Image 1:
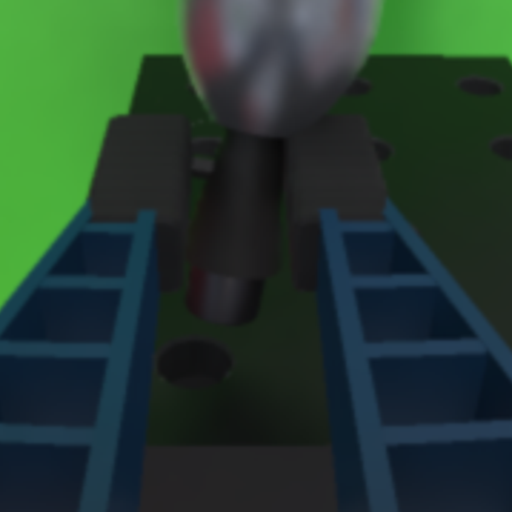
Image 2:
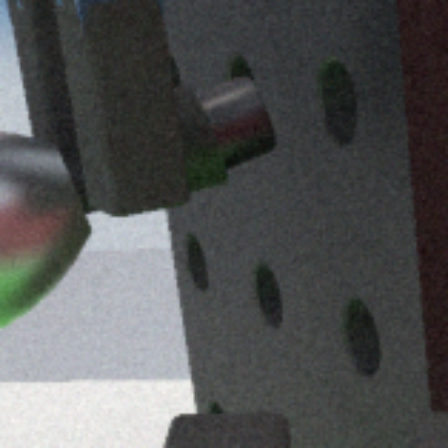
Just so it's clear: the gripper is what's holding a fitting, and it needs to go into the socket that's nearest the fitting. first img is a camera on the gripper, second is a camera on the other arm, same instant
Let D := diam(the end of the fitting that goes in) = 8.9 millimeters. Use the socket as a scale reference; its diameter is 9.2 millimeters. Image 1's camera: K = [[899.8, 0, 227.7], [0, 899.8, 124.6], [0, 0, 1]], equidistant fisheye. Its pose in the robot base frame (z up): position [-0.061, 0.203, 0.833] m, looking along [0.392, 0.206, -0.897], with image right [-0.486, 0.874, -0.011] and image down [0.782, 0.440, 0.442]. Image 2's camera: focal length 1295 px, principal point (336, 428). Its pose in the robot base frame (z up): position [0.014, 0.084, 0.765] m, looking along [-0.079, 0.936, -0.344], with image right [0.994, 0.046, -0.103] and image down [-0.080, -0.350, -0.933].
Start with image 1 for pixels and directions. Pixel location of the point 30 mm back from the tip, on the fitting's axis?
(268, 59)
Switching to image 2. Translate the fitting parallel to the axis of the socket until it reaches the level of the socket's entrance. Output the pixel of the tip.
(323, 102)
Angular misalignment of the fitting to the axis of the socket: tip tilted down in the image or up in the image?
Up
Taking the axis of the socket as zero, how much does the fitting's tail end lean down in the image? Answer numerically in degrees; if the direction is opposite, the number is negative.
12
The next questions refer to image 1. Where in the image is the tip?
(221, 309)
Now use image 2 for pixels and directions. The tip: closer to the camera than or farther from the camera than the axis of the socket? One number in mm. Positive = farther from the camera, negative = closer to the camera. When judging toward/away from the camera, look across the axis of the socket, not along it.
3
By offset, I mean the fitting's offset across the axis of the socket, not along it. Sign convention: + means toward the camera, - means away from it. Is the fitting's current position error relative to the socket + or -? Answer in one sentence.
The error is -.
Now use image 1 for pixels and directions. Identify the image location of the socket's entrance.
(193, 361)
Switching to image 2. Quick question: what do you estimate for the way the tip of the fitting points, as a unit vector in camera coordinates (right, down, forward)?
[0.90, -0.40, 0.14]
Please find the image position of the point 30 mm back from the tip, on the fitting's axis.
(11, 213)
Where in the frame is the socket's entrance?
(336, 102)
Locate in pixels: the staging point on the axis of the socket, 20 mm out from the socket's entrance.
(171, 129)
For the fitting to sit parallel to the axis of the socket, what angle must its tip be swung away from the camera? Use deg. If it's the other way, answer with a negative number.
12
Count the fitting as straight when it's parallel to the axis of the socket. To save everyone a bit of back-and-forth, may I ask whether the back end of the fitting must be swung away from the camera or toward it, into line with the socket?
Toward
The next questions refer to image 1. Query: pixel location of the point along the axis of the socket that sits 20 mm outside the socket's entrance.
(188, 224)
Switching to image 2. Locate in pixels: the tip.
(260, 112)
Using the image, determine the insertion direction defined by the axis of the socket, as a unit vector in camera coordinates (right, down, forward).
[0.89, -0.24, 0.39]
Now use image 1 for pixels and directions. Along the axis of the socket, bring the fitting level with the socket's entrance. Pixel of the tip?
(221, 360)
